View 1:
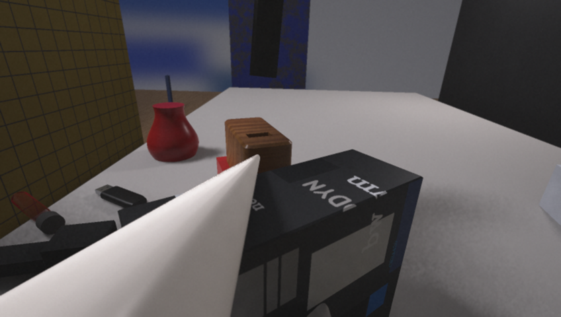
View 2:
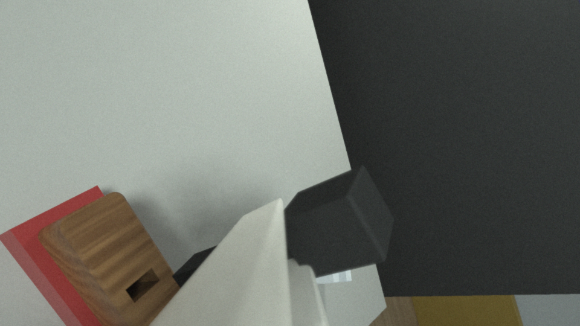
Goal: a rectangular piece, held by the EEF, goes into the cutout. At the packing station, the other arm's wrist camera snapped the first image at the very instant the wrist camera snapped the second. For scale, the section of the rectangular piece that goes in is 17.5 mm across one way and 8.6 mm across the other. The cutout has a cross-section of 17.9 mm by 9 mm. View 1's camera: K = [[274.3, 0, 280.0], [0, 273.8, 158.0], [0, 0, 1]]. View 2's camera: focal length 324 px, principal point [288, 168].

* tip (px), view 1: [262, 76]
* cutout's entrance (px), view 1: [259, 134]
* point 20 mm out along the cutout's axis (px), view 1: [258, 108]
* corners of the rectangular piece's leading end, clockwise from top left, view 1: [249, 75], [252, 75], [276, 78], [272, 77]
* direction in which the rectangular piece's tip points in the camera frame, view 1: [-0.10, 0.96, 0.27]
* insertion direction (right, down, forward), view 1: [-0.02, 0.92, 0.38]
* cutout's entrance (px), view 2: [143, 285]
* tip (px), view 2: [188, 271]
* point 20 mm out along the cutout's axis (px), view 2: [162, 283]
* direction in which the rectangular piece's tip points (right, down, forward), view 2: [-0.77, 0.37, 0.52]
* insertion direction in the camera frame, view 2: [-0.76, 0.25, 0.60]
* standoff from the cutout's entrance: 42 mm
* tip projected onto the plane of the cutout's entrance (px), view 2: [146, 275]
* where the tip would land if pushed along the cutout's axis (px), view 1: [263, 133]
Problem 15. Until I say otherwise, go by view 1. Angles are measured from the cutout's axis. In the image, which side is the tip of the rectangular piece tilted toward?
Left
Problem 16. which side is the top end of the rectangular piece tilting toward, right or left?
right
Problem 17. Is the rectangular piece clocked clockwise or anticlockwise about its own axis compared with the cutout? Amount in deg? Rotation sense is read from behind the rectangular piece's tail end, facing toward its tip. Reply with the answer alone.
0.0°
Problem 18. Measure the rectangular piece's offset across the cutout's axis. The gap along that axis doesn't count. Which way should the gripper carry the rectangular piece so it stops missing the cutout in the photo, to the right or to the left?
It should carry it to the left.
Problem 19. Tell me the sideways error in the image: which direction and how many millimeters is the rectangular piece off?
Right, 3 mm
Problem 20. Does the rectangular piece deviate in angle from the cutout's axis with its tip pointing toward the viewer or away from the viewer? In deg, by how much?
toward, 6.5°
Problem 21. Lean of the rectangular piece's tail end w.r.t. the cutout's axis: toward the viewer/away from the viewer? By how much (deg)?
away, 6.5°
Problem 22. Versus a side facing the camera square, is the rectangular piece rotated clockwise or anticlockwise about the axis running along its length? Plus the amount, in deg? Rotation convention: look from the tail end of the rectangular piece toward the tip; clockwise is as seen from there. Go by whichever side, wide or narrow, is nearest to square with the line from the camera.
anticlockwise, 18.0°
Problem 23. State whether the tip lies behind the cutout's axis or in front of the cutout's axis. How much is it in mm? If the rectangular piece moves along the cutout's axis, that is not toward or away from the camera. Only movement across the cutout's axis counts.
behind, 4 mm
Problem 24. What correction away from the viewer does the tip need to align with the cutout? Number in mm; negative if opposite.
-4
